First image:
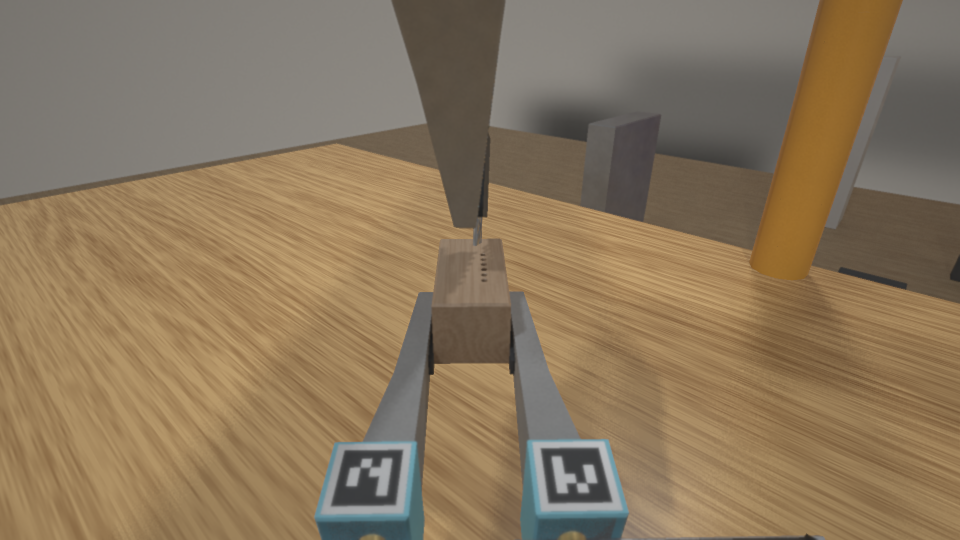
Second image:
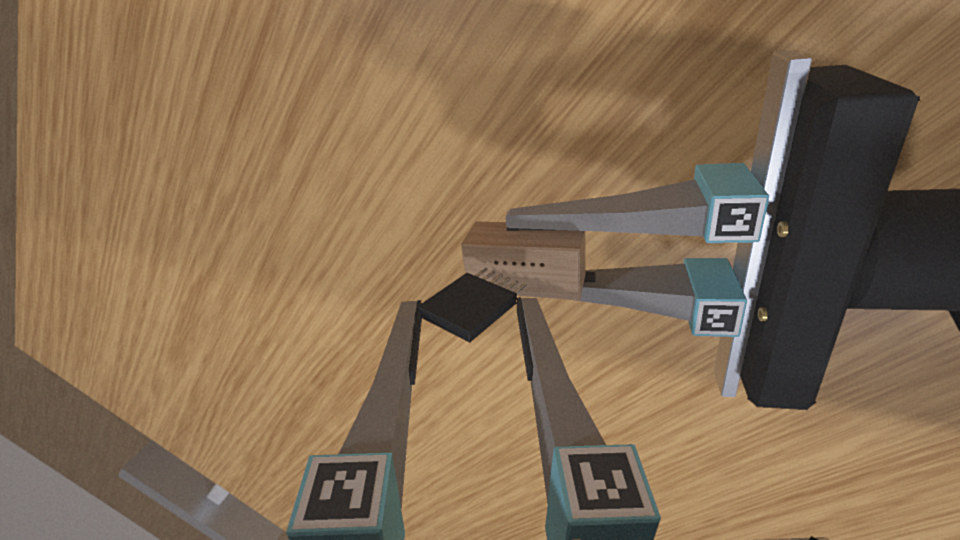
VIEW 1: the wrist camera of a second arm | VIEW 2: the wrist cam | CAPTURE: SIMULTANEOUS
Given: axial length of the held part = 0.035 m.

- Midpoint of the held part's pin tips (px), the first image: [477, 244]
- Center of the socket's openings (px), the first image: [483, 266]
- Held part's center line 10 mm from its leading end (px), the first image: [478, 212]
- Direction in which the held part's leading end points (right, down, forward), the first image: [-0.04, 0.99, 0.11]
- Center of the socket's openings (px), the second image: [518, 264]
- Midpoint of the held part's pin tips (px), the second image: [505, 276]
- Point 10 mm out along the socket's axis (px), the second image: [512, 278]
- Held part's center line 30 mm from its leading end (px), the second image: [452, 316]
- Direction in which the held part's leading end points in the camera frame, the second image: [0.61, -0.43, 0.66]
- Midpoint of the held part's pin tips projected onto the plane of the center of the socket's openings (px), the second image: [509, 268]
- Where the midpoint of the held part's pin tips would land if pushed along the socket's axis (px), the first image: [477, 261]
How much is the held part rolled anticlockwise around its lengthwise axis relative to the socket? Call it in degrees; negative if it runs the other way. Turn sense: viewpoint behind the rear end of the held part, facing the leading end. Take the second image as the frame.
-6
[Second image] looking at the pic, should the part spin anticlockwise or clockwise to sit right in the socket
anticlockwise
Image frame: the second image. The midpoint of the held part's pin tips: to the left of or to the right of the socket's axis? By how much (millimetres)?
Left, 2.7 mm
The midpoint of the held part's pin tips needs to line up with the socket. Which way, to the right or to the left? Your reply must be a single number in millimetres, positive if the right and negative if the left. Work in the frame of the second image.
2.7
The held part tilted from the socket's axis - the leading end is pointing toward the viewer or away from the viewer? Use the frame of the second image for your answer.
Toward
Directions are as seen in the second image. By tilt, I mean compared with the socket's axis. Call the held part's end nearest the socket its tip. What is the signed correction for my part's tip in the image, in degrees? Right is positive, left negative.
-21°
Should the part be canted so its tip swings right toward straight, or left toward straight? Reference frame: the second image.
Left
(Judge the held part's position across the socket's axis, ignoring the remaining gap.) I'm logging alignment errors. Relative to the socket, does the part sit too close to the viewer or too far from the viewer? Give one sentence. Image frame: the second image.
It sits too far from the viewer.
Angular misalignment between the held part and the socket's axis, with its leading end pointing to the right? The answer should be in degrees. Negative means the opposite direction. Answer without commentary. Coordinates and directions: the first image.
-2
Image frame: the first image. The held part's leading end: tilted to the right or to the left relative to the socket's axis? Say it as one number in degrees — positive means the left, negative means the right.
2
